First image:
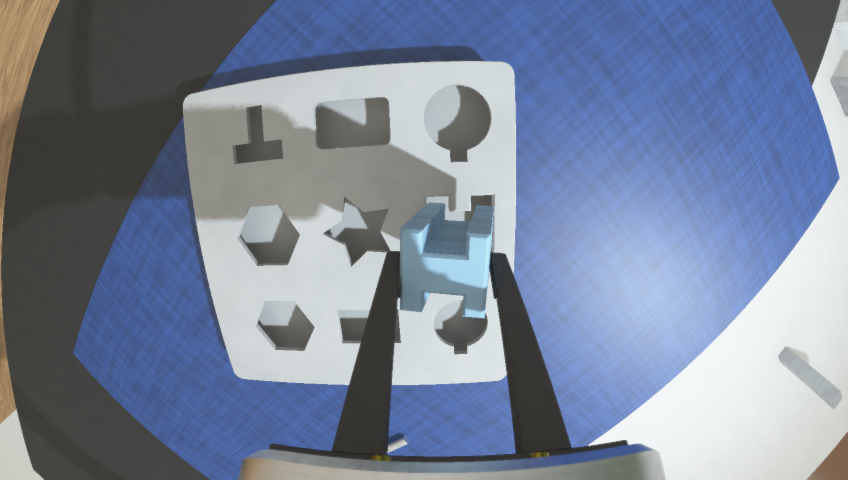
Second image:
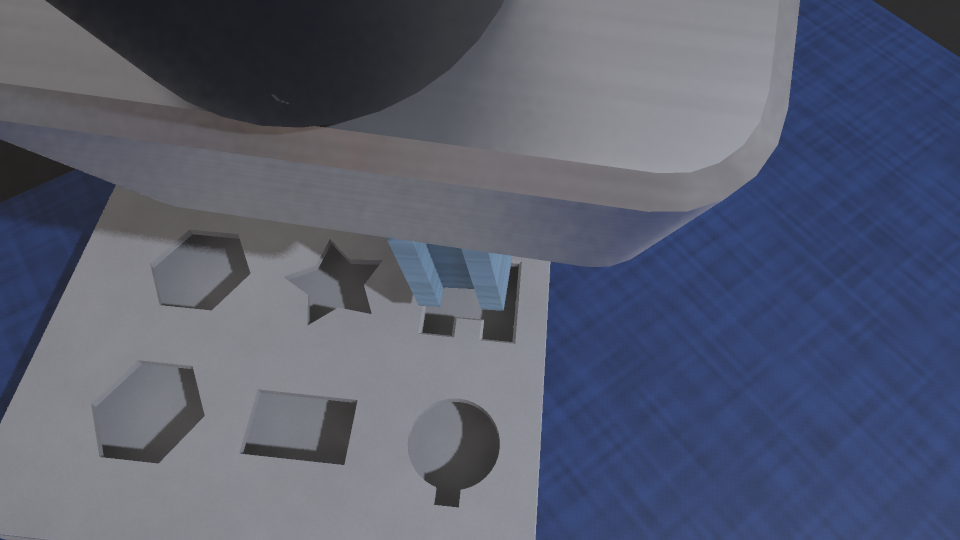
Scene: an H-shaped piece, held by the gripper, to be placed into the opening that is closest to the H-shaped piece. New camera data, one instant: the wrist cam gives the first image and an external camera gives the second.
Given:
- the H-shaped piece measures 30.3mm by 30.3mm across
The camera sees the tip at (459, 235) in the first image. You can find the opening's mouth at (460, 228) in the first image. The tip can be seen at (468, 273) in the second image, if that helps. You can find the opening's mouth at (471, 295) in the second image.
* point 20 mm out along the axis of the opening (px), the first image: (464, 239)
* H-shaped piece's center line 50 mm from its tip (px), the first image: (444, 271)
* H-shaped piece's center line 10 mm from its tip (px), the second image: (463, 257)
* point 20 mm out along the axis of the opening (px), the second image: (472, 269)
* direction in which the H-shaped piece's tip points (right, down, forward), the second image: [0.16, 0.54, 0.83]
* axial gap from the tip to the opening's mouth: 15.5 mm
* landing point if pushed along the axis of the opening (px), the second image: (467, 293)
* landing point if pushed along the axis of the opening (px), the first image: (457, 227)
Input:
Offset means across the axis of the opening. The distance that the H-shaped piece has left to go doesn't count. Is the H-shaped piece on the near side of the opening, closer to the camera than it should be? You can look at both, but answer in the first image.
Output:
Yes
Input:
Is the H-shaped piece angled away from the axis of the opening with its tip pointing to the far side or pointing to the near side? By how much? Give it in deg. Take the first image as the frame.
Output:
far side, 5°
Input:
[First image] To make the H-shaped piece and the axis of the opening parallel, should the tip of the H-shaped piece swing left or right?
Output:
left
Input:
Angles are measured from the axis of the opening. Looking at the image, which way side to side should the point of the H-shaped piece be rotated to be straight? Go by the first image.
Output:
Left
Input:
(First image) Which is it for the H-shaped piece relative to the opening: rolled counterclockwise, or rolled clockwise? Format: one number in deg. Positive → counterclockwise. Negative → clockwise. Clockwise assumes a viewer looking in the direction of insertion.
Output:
-3
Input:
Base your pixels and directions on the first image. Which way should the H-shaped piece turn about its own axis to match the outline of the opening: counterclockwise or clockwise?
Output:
counterclockwise
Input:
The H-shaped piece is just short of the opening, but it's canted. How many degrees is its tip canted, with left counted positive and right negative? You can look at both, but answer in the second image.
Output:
-11°
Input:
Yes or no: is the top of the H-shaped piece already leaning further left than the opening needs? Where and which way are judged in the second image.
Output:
yes
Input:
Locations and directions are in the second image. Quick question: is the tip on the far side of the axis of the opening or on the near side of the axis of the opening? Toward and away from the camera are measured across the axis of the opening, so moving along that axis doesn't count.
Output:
far side
